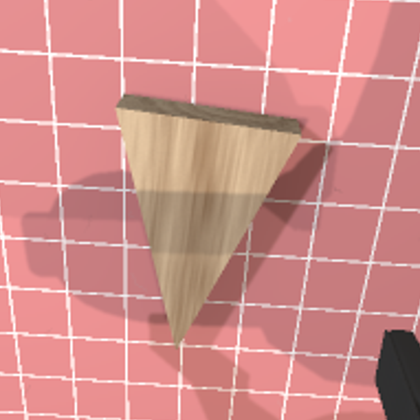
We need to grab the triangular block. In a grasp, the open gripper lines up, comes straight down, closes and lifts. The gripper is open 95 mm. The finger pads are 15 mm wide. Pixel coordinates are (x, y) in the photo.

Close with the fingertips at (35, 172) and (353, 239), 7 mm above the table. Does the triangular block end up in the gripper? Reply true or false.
true
